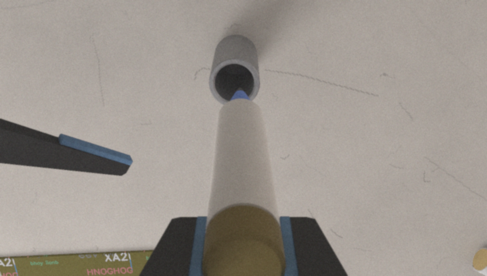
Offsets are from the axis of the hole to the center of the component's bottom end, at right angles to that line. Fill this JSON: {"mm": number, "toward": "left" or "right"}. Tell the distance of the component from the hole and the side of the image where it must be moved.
{"mm": 2, "toward": "left"}
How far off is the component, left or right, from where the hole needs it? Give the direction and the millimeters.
2 mm right
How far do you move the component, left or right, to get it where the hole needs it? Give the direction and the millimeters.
2 mm left
